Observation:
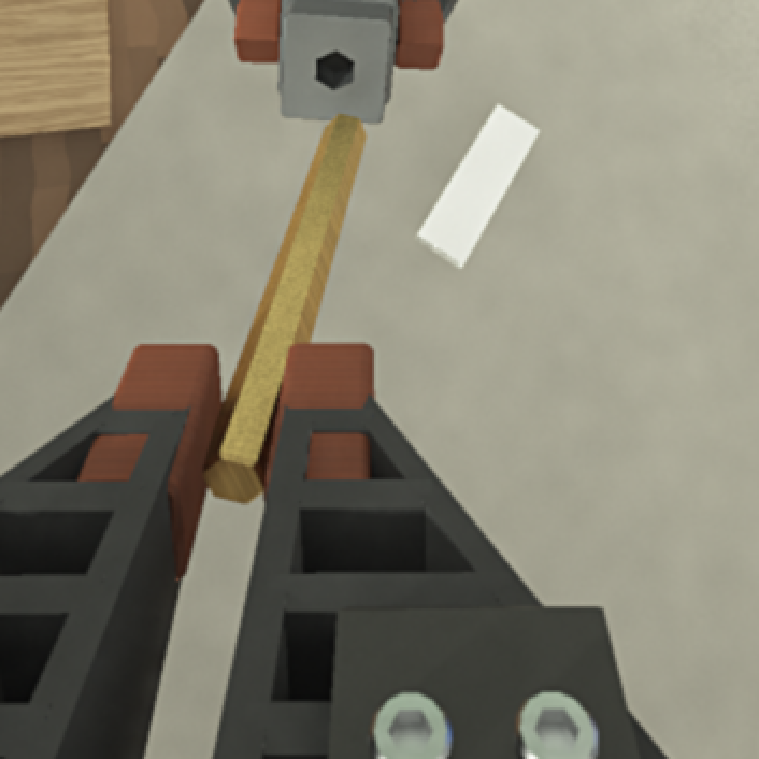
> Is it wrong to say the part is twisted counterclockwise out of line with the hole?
No

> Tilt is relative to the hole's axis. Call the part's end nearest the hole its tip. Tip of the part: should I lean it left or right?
Left.

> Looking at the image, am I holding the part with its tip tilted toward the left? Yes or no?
No

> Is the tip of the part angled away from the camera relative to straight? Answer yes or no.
no

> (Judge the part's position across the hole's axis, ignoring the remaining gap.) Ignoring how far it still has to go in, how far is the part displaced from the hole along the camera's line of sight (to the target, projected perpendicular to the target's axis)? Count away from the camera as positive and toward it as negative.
+6.6 mm

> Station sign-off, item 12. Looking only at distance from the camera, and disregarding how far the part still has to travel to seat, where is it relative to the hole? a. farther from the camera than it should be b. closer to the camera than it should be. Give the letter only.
a

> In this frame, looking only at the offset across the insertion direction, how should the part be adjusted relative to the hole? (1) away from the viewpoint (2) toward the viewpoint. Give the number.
2

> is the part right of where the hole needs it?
yes

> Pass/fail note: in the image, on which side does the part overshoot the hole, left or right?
Right

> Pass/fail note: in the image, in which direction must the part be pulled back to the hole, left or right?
Left
